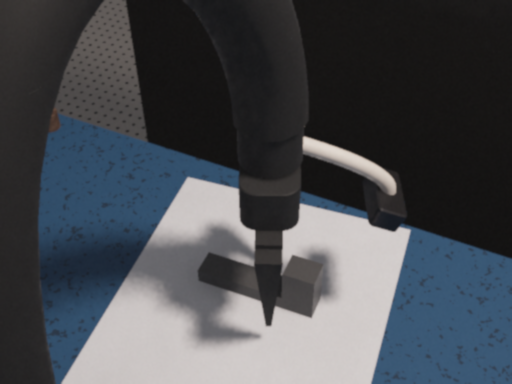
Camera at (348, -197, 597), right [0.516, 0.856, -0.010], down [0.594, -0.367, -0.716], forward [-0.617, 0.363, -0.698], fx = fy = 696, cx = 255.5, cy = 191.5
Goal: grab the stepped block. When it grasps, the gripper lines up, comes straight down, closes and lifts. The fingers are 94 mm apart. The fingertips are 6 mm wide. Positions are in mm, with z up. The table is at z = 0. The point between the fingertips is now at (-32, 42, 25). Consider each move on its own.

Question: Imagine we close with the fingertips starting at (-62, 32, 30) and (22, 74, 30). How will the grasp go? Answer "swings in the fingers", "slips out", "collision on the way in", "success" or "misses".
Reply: success

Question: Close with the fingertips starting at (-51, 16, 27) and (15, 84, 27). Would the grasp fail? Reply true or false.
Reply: false
